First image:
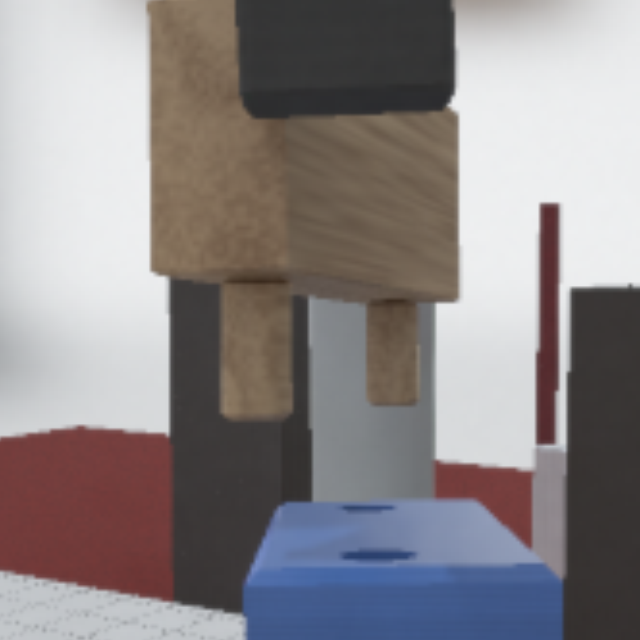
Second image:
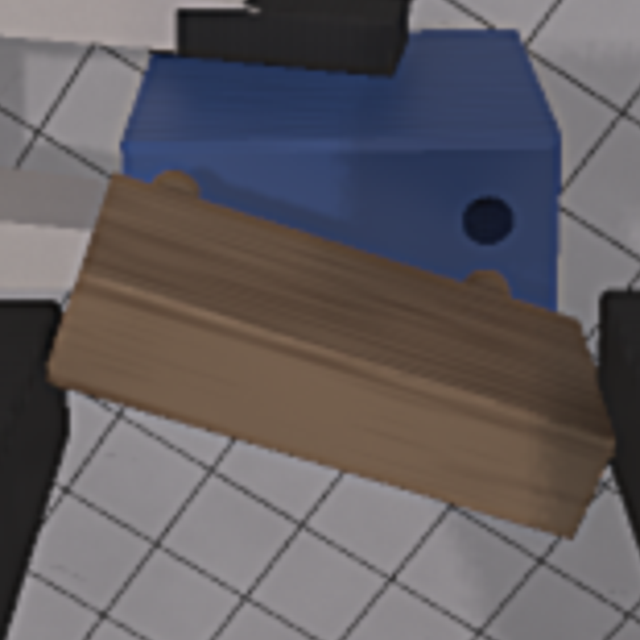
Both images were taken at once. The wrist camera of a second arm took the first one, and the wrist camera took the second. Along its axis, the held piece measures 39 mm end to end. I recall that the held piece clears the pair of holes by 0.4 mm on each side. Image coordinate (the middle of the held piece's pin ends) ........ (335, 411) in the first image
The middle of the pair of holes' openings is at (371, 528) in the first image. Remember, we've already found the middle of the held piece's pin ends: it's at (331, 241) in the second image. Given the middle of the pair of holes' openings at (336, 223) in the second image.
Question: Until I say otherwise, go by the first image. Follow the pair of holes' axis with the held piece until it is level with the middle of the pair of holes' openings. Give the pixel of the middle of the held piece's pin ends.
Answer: (336, 529)
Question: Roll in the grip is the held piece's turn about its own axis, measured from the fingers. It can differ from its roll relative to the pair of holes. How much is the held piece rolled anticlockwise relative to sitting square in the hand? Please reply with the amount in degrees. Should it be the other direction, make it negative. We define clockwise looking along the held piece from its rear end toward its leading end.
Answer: -20
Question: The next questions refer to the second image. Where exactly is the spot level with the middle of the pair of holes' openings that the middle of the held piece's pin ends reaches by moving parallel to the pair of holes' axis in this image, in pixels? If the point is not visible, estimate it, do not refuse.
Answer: (330, 197)
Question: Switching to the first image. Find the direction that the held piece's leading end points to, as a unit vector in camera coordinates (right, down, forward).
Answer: [0.01, 1.00, 0.02]
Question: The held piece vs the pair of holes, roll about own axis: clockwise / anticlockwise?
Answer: clockwise
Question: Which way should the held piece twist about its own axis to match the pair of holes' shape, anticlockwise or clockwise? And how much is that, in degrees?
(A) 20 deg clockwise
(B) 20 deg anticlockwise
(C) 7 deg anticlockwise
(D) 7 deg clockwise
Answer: B
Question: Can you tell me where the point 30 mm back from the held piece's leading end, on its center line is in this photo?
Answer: (332, 142)
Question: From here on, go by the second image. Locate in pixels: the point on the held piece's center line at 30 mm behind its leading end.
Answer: (333, 367)
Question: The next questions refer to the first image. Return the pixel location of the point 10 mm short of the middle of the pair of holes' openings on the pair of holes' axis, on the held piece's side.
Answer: (370, 439)
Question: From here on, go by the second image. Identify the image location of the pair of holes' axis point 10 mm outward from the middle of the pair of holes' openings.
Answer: (337, 257)
